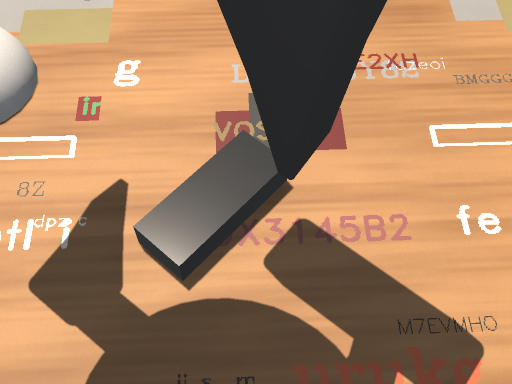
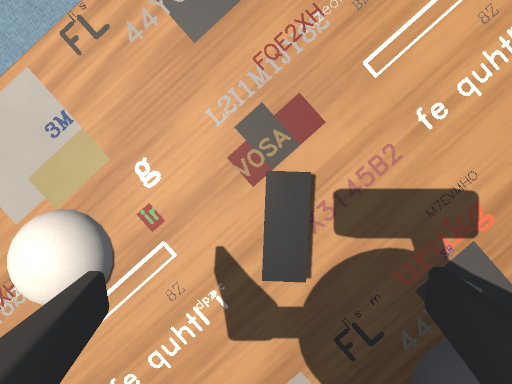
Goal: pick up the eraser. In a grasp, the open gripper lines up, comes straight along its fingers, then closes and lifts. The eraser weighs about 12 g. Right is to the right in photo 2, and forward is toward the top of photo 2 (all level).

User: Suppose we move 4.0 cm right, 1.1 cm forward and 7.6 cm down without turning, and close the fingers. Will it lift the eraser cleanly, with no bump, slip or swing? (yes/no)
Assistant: yes

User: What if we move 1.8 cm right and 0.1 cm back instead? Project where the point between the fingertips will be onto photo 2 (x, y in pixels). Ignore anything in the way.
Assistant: (324, 291)

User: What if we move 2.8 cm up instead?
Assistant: (265, 326)

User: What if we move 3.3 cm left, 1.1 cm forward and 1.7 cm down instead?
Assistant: (172, 243)

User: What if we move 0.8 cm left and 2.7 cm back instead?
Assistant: (240, 375)

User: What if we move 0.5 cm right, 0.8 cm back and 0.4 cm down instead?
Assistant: (280, 311)
